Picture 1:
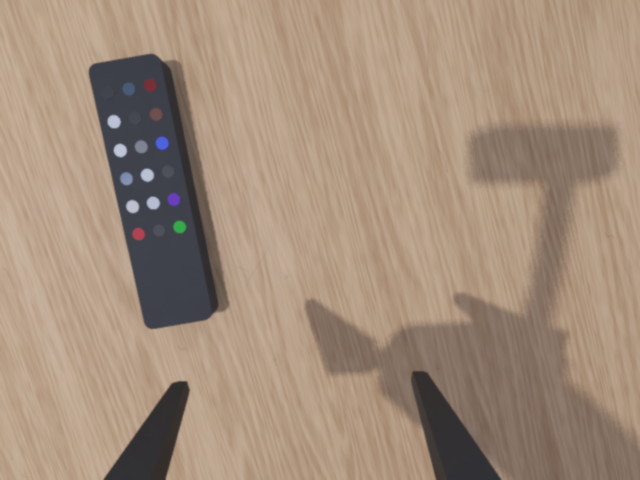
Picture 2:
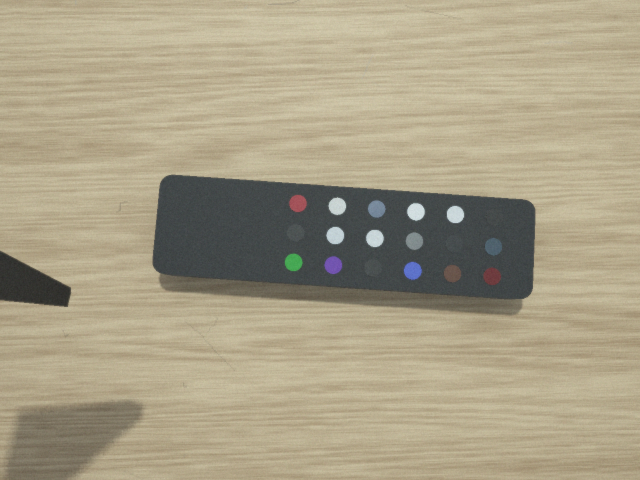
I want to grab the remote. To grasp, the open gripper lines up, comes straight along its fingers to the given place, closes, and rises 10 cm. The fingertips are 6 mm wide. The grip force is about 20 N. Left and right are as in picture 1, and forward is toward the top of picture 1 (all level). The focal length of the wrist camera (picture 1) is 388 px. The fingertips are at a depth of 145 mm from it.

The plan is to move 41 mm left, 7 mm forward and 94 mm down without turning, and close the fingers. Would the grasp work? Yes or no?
No

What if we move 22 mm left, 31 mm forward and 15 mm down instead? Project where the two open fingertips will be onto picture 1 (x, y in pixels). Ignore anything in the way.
(143, 294) and (349, 285)

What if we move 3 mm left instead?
(179, 385) and (402, 375)

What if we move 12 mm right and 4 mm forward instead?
(220, 375) and (443, 366)

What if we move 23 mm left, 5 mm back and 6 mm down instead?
(136, 391) and (349, 382)
